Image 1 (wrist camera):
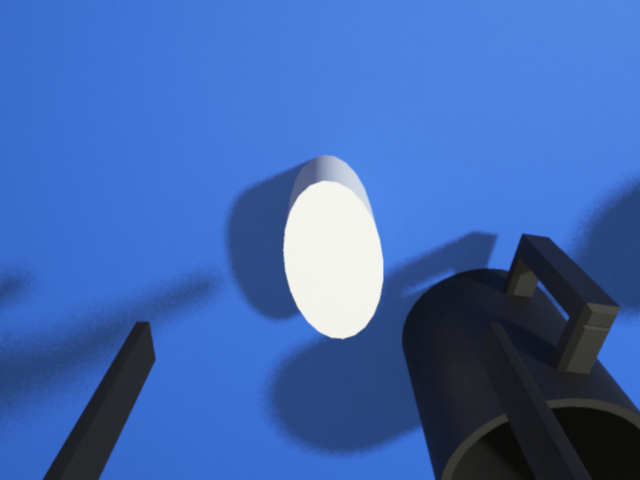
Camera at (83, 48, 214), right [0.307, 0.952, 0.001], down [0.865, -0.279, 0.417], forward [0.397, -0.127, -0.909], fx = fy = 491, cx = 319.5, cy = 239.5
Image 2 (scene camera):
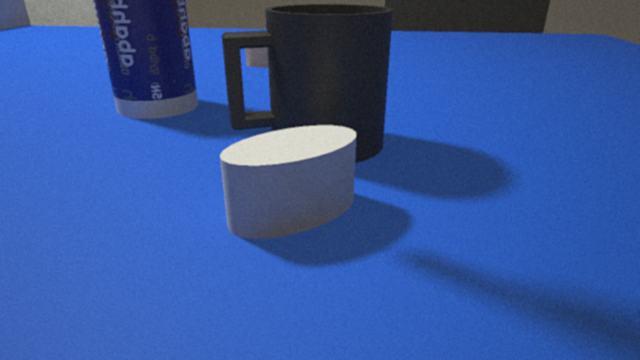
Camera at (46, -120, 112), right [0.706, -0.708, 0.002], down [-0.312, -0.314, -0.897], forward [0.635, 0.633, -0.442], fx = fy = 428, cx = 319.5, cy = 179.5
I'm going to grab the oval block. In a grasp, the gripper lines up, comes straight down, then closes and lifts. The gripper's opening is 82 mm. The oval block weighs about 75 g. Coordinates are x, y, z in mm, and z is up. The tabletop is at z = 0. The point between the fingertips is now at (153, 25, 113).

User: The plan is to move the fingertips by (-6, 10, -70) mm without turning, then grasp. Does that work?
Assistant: No

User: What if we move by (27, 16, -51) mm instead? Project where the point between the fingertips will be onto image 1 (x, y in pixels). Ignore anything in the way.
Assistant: (384, 302)

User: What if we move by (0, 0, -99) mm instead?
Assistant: (318, 202)
